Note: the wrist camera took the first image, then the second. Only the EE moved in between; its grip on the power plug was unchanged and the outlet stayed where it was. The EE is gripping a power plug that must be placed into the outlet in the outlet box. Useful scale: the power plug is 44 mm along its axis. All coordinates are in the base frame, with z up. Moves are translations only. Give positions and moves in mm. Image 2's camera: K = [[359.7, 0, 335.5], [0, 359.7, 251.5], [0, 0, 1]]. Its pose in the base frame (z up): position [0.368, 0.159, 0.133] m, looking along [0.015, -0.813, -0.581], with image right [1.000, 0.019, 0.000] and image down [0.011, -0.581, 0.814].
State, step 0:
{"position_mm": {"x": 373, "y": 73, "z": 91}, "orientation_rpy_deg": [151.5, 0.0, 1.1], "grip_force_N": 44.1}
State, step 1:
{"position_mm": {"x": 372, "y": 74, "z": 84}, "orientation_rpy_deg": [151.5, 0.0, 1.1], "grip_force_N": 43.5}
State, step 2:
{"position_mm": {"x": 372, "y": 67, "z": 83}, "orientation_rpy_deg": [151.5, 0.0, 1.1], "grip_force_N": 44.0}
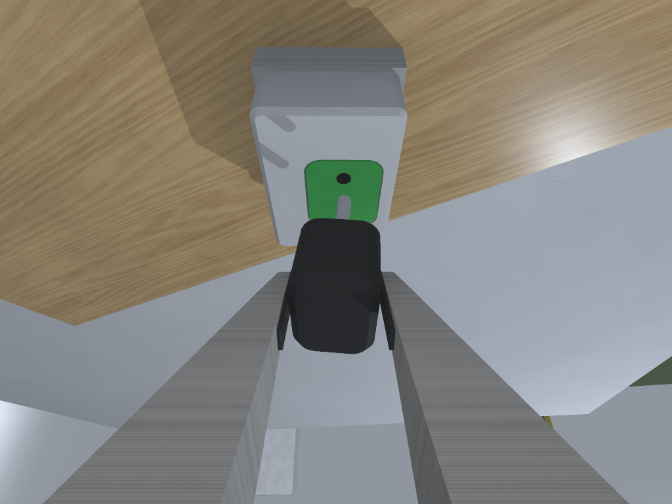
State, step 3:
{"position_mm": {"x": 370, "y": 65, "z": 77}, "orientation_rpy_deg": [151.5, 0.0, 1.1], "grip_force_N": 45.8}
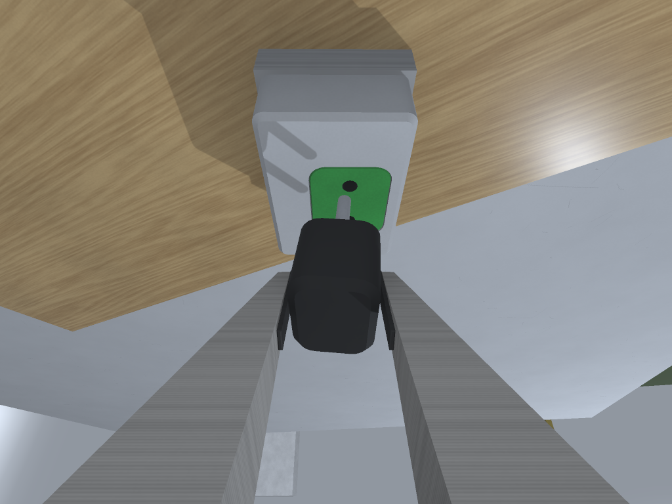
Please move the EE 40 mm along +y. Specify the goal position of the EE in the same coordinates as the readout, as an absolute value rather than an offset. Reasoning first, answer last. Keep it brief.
Now at {"x": 370, "y": 65, "z": 77}
Move by {"x": 0, "y": 40, "z": 0}
x: 370 + 0 = 370
y: 65 + 40 = 105
z: 77 + 0 = 77
Final answer: {"x": 370, "y": 105, "z": 77}
